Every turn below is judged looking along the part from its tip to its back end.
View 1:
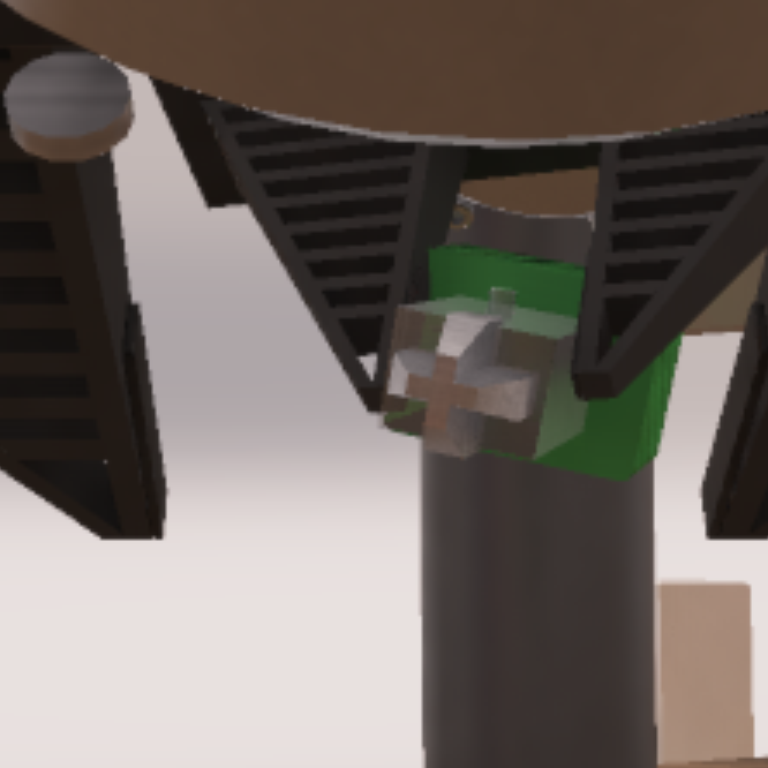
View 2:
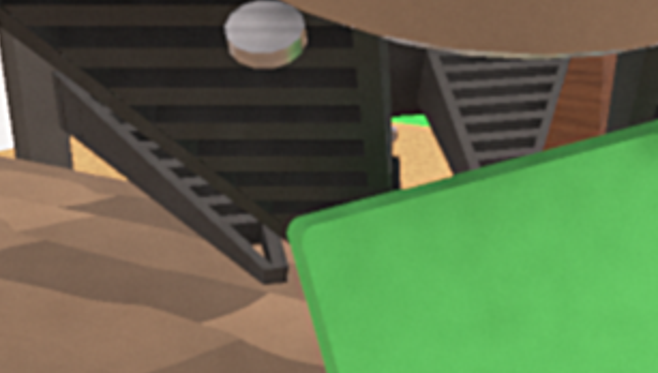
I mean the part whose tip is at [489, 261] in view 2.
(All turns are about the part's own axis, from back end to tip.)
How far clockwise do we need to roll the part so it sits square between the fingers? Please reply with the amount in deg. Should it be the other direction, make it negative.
-14.9

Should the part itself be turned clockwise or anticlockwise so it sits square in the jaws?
Anticlockwise
